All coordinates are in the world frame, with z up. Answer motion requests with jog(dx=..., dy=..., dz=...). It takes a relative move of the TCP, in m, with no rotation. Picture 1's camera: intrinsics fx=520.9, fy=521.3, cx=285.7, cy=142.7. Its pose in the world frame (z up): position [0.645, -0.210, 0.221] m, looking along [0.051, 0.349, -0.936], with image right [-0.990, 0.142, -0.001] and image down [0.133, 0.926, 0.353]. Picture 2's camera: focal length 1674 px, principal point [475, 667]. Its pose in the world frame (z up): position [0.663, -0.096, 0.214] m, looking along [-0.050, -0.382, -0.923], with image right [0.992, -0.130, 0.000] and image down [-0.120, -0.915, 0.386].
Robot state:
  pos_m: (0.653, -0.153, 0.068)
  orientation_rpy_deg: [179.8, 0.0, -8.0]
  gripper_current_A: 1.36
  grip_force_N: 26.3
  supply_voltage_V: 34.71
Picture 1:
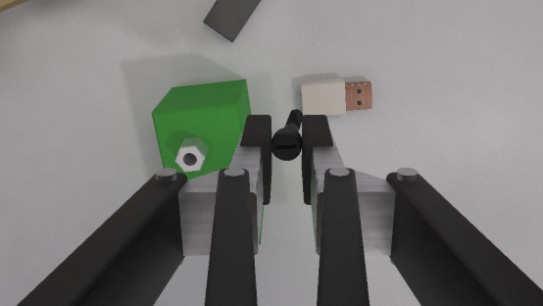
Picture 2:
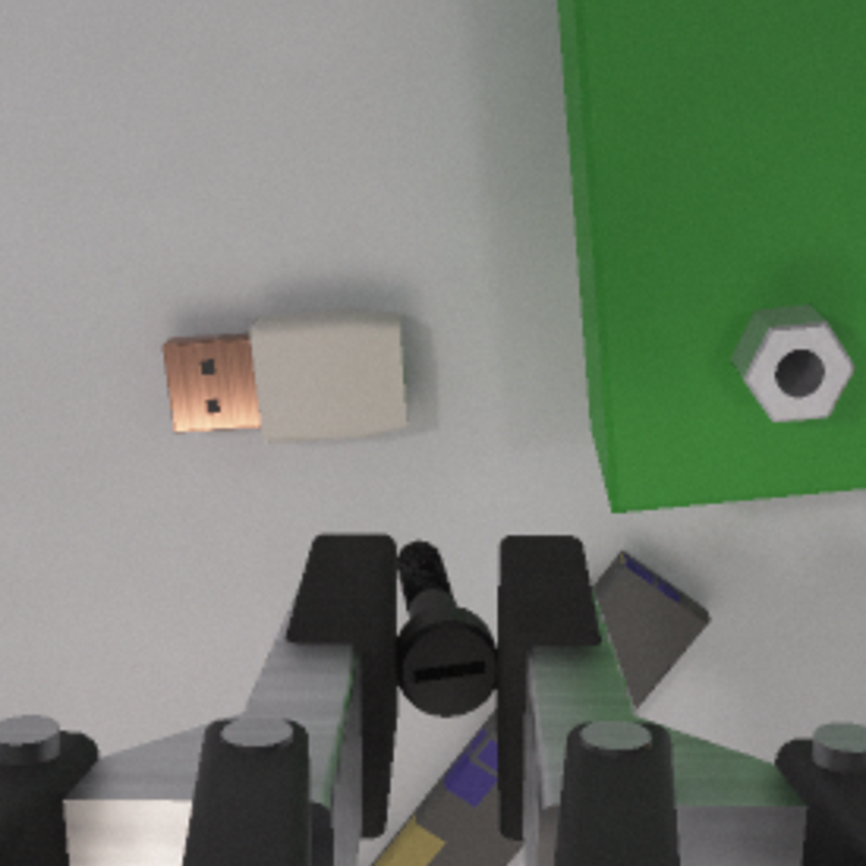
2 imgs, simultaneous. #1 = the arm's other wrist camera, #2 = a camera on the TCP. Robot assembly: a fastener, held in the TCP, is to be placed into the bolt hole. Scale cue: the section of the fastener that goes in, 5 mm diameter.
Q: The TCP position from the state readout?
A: (0.653, -0.153, 0.068)
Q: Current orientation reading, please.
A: [179.8, 0.0, -8.0]
